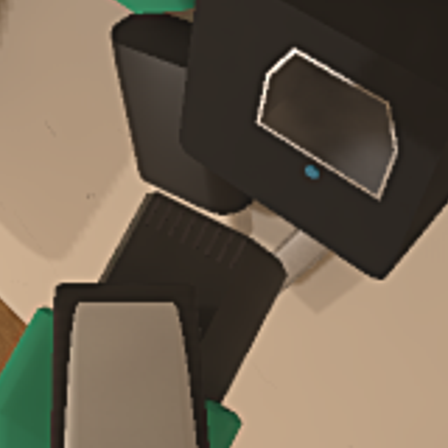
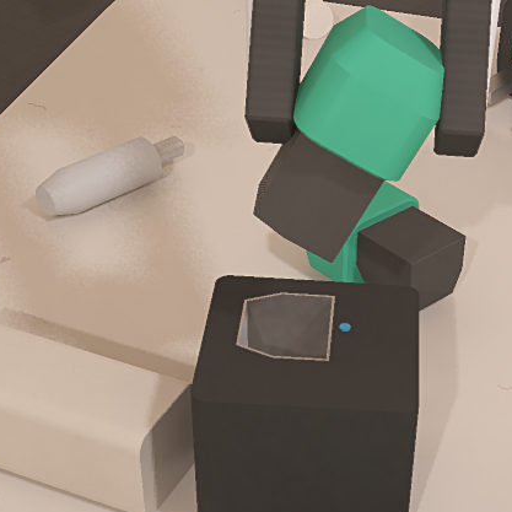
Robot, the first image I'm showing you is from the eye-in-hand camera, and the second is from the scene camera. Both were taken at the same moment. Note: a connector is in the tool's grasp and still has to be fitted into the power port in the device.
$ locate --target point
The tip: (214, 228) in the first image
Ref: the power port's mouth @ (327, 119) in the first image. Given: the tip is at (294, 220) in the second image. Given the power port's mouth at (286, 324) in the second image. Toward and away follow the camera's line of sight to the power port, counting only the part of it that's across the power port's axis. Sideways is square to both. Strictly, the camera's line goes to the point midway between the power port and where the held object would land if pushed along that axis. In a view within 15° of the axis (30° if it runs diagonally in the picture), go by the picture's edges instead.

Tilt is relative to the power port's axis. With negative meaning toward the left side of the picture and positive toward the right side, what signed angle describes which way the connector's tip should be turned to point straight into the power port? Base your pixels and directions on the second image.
+28.0°

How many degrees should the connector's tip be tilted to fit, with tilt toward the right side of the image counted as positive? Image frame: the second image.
28.0°

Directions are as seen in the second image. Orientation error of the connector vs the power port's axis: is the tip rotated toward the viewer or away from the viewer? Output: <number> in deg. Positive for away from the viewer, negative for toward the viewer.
-7.1

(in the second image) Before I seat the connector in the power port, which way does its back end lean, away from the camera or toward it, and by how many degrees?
Away from the camera, by 7.1 degrees.

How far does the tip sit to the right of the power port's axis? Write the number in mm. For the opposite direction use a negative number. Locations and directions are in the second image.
1.2

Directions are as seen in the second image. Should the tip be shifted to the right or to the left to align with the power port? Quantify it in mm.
left, 1.2 mm

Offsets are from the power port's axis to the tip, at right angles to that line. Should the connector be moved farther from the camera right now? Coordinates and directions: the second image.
Yes

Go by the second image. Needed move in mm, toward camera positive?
-0.9 mm
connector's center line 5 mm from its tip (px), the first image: (194, 265)
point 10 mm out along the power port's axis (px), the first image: (282, 164)
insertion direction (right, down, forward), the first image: [0.68, -0.55, 0.49]
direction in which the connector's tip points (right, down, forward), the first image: [0.49, -0.86, 0.15]
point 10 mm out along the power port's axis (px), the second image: (286, 278)
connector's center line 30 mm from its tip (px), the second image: (385, 69)
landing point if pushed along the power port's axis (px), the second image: (293, 327)
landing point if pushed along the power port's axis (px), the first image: (320, 123)

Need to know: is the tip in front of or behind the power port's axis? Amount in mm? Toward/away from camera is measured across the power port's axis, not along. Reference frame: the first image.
behind, 1.5 mm

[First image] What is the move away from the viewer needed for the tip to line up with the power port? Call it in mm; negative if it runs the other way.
-1.5
